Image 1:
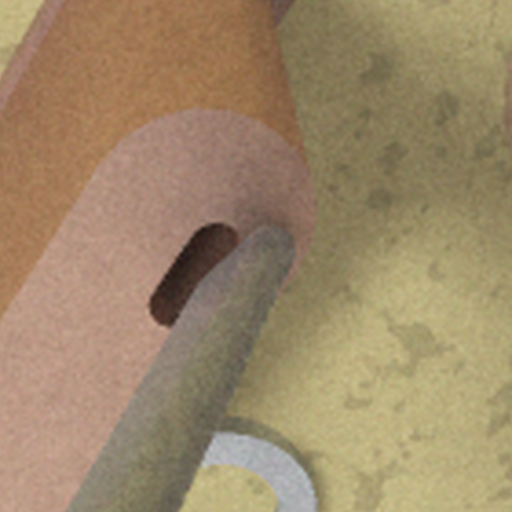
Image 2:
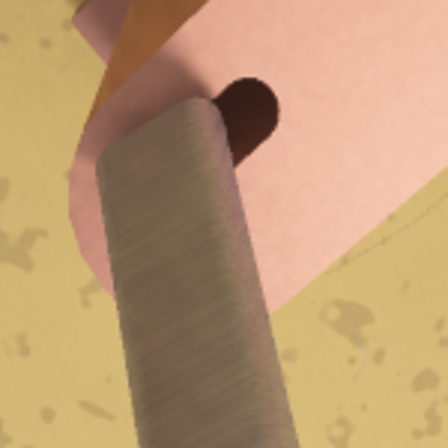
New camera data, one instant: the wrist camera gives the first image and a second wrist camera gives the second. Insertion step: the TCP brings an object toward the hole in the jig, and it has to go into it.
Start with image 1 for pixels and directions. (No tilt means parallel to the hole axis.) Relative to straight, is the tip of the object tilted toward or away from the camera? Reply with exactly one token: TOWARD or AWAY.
AWAY

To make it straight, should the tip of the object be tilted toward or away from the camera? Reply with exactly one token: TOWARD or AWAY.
TOWARD

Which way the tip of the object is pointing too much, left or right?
It points too much to the right.

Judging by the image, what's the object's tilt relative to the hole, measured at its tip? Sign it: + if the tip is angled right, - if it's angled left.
12°

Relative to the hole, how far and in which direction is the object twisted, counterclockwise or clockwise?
It's twisted 12° clockwise.

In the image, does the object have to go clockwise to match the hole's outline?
No.

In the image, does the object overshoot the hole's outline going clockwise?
Yes.

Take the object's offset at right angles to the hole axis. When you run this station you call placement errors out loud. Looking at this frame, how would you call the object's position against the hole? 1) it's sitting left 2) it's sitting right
2
